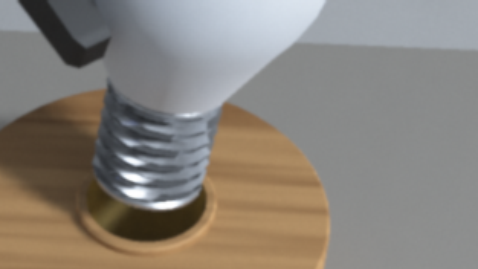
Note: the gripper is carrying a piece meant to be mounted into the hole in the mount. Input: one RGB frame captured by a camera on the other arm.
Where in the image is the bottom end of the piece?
(146, 177)
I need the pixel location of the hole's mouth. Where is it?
(146, 198)
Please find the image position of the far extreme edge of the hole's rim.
(147, 156)
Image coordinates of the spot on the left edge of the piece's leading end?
(95, 170)
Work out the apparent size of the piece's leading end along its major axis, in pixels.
103
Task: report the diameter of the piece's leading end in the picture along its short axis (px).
61
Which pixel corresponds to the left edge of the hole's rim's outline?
(86, 197)
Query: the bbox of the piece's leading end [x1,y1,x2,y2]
[95, 146, 197, 210]
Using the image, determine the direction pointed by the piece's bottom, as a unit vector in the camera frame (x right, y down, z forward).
[-0.16, 0.67, 0.72]
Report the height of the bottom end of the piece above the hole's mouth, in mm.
4.2
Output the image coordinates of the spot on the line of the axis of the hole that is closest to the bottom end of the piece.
(146, 177)
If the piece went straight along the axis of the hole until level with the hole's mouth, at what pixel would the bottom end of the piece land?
(146, 198)
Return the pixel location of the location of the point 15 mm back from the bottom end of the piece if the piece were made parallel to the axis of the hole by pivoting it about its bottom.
(147, 97)
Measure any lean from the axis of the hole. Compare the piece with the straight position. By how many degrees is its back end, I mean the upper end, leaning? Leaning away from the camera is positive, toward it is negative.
+7°
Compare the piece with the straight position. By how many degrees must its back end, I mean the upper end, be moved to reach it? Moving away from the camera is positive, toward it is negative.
-7°
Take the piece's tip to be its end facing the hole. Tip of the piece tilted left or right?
Left
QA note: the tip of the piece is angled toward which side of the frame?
Left
